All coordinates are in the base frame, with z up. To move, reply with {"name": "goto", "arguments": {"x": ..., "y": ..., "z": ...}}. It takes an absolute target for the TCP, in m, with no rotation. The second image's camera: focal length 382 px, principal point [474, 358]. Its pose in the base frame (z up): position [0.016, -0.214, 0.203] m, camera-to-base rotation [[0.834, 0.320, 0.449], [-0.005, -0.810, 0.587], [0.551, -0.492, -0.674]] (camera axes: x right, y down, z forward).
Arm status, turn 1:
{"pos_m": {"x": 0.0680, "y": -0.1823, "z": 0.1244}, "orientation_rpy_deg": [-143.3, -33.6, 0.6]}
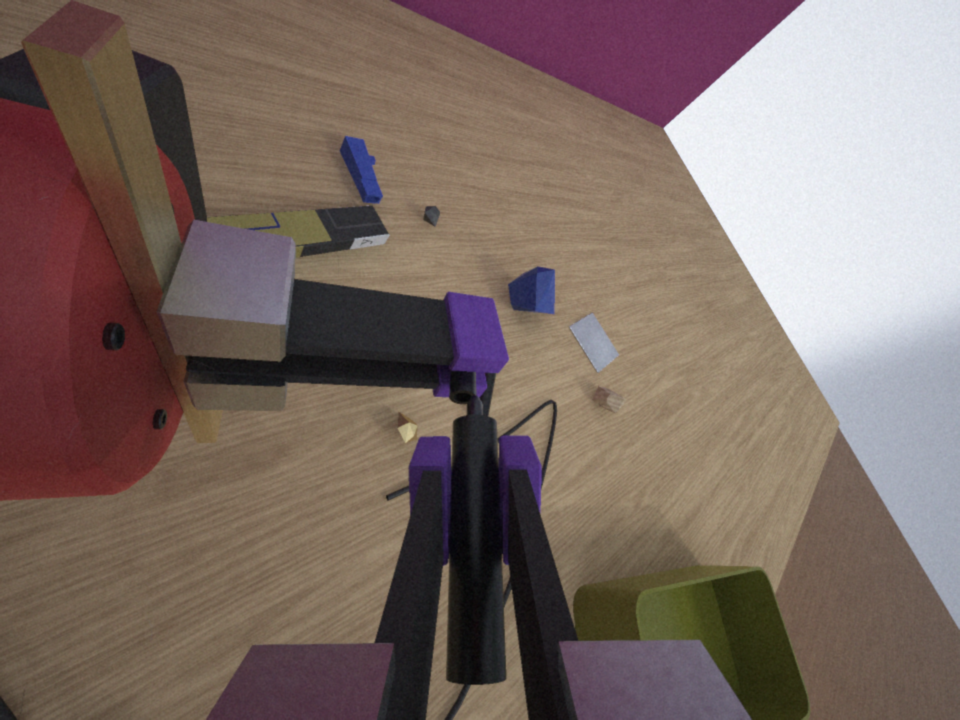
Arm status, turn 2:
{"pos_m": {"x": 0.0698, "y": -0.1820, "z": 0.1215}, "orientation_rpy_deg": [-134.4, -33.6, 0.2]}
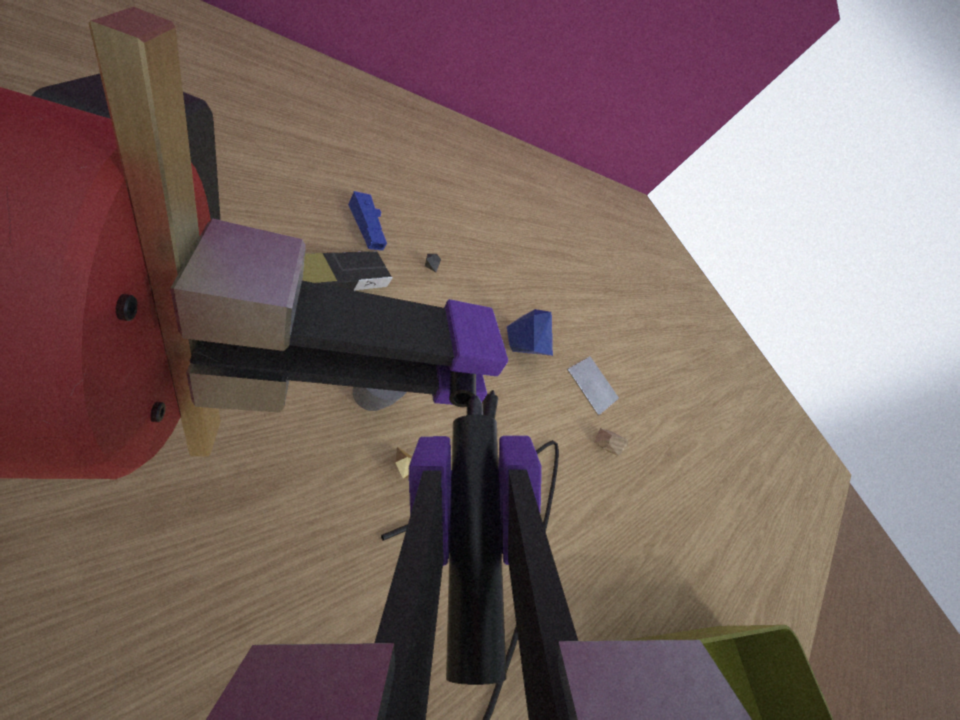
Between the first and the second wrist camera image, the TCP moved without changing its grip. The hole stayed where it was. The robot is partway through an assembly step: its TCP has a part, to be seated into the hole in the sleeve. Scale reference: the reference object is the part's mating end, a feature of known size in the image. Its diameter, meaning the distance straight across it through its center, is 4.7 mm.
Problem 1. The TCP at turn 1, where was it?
{"x": 0.0680, "y": -0.1823, "z": 0.1244}

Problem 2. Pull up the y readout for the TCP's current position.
-0.1820
